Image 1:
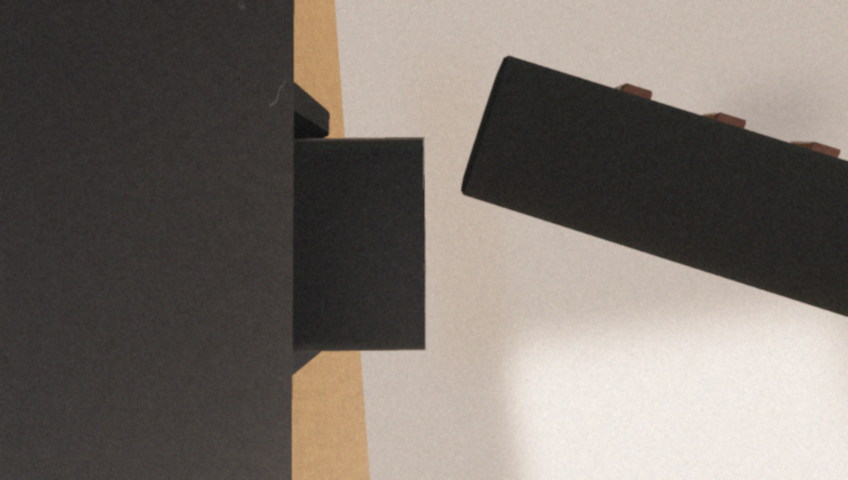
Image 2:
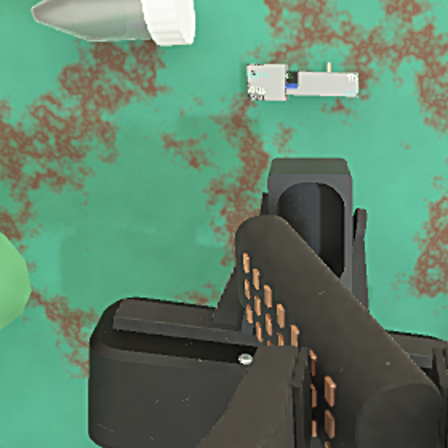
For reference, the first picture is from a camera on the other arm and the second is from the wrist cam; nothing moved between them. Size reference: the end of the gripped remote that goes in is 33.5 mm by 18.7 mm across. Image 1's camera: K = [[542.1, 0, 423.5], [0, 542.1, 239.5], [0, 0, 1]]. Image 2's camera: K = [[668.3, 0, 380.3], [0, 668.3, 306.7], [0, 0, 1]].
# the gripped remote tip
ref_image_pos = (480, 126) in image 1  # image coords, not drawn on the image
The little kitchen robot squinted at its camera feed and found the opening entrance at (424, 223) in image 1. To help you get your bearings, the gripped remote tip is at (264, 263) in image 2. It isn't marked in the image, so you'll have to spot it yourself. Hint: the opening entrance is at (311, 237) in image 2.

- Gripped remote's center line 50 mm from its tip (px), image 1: (808, 229)
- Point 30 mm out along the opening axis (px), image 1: (607, 221)
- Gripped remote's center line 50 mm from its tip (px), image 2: (313, 333)
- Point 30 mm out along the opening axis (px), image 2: (312, 266)
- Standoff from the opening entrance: 8.3 mm
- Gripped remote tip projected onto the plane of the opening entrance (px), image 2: (265, 256)
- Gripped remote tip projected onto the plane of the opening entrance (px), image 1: (423, 127)
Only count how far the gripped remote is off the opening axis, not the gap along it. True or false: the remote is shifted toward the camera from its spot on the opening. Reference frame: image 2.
False
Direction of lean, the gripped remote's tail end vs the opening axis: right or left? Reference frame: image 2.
Right
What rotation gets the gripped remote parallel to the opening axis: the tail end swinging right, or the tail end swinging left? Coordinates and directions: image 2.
Left
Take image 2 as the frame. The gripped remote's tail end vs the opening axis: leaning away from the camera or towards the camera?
Away
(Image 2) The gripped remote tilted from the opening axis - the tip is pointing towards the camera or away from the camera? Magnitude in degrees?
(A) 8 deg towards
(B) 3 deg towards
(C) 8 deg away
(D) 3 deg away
B
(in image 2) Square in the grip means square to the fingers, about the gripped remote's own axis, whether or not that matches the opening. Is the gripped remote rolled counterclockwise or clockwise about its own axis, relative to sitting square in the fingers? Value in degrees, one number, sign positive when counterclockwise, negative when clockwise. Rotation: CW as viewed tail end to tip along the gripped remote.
-1
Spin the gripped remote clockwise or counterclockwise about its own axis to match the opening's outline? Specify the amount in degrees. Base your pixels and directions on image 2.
Clockwise, 1 deg
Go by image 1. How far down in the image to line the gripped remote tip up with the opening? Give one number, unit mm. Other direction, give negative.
14.9
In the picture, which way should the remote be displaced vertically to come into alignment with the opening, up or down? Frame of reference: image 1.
Down
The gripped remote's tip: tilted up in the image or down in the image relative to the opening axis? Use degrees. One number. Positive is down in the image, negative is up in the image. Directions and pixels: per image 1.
-18
